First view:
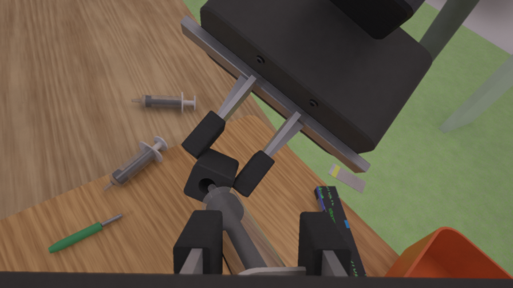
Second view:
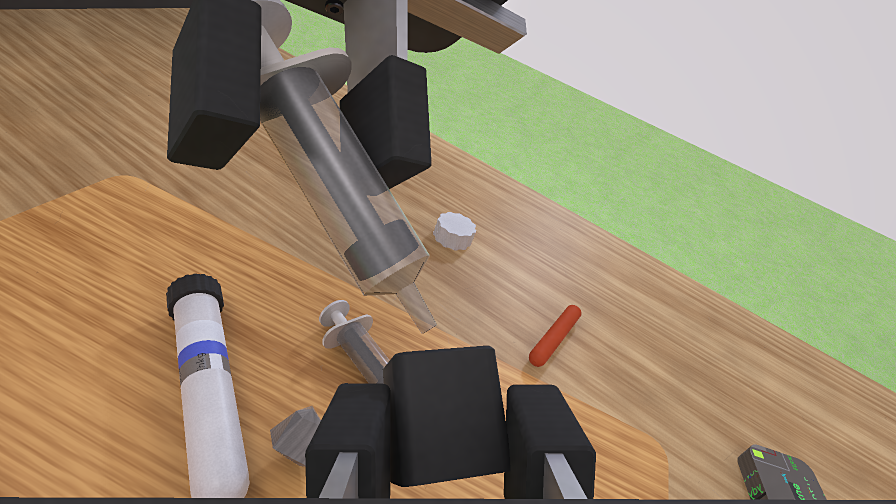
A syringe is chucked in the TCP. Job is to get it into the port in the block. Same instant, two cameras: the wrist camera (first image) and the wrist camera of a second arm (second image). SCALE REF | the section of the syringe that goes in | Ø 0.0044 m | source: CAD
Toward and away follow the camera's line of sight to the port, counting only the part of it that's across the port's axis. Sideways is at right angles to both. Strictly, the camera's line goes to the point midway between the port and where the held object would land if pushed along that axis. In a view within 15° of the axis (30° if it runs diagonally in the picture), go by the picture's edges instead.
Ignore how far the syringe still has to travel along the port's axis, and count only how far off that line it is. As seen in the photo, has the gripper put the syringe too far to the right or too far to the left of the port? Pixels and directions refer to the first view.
It has put it too far to the right.

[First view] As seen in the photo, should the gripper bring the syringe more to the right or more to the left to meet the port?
It should bring it more to the left.

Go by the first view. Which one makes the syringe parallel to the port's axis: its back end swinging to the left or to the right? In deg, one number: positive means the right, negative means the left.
-27.4

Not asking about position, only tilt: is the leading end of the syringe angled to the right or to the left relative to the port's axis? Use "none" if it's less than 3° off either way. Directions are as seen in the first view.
Left

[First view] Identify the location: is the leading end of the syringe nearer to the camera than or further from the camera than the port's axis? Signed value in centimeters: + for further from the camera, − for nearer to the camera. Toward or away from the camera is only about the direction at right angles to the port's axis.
-0.3

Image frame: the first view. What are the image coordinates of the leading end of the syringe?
[211, 187]

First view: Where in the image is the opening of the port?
[207, 186]

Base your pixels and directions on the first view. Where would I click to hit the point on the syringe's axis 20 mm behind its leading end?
[225, 213]

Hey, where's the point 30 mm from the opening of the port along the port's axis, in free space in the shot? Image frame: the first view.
[188, 223]

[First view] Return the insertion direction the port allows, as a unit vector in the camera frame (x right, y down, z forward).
[0.06, -0.32, 0.95]

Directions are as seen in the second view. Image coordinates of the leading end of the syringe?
[429, 329]

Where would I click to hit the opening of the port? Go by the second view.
[439, 356]

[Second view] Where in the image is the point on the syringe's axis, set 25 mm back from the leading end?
[366, 224]

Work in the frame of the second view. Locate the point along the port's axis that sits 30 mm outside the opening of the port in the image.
[424, 222]

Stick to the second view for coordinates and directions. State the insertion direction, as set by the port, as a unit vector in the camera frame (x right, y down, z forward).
[0.12, 0.93, -0.35]

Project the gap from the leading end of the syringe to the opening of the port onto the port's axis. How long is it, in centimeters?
0.5 cm

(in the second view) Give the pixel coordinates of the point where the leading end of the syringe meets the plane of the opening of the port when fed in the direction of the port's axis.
[432, 354]

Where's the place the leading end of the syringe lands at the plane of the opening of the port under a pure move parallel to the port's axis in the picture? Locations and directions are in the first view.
[213, 182]

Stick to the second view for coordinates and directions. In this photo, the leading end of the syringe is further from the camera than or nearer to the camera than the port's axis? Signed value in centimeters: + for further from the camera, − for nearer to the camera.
-0.4

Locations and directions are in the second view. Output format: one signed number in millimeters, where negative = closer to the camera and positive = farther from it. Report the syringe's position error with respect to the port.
-4
